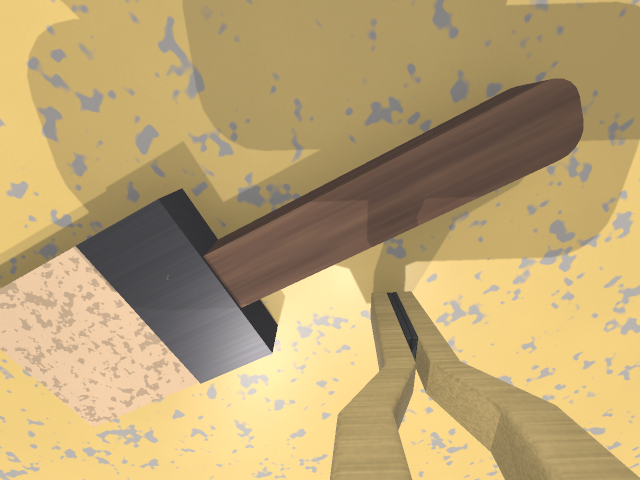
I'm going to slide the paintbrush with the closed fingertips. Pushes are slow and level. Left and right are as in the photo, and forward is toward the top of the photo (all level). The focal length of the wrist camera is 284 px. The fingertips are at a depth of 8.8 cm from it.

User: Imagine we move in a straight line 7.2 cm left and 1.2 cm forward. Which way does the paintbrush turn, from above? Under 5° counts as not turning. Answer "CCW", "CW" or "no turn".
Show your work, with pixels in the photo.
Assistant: The push goes from (390, 305) to (149, 271).
In the photo, it goes mostly left.
The center of mass is at (211, 281).
The push's line passes through the center of mass.
Pushing left, through the center of mass, slides it with almost no turn.
Answer: no turn
